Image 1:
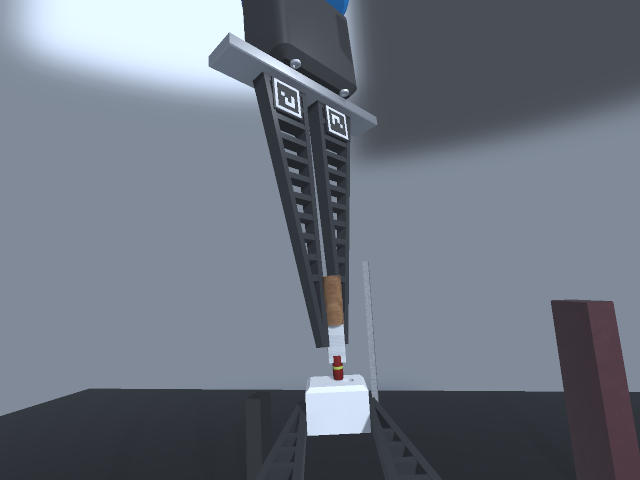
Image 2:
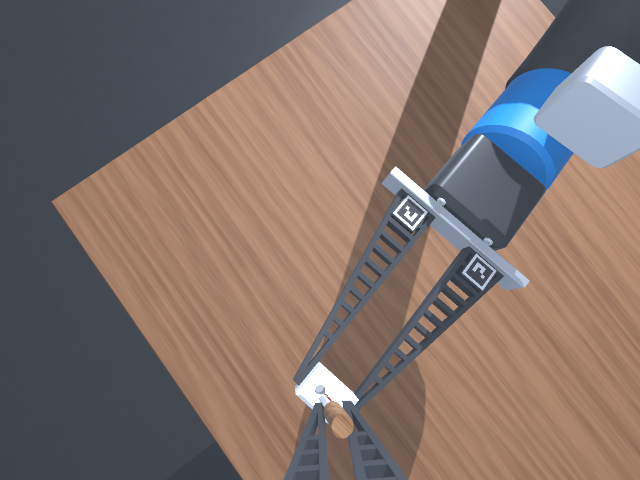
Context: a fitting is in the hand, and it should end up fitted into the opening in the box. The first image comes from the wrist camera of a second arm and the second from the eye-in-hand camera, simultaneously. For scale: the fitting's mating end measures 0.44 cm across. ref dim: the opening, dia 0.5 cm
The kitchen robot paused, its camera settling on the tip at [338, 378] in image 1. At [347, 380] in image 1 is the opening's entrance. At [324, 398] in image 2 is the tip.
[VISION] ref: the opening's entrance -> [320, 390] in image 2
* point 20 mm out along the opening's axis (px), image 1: [344, 332]
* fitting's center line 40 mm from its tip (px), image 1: [331, 285]
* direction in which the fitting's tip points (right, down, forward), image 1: [0.07, 1.00, -0.03]
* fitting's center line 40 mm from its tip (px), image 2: [340, 423]
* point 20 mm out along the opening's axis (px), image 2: [324, 401]
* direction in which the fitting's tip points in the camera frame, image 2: [-0.12, 0.20, 0.97]
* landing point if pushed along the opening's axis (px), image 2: [324, 398]
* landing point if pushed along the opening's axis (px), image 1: [338, 379]
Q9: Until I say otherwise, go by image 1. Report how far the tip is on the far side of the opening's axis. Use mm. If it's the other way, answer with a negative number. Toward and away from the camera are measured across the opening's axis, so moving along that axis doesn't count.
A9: 1.2
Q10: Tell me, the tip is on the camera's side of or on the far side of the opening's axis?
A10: far side
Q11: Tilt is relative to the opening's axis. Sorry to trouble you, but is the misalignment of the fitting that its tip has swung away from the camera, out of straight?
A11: Yes
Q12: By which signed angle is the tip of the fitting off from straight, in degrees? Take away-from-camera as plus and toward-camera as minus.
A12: +3°
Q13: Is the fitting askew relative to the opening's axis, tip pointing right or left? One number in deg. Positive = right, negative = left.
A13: 1
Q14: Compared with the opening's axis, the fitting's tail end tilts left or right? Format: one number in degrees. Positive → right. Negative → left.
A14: -1
